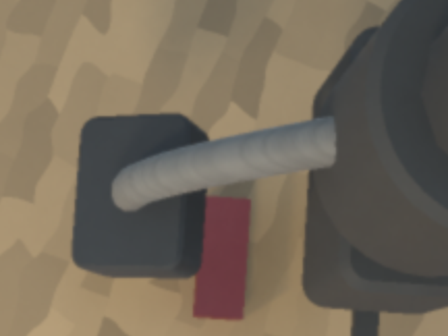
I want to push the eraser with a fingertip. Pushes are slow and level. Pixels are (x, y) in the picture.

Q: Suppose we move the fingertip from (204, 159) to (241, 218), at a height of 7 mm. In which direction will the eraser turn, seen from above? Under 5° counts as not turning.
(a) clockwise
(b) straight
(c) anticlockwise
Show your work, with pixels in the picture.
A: In the picture, it goes mostly down.
The center of mass is at (221, 258).
The push's line passes right of the center of mass.
Pushing down, right of the center of mass, turns it clockwise.
Answer: a
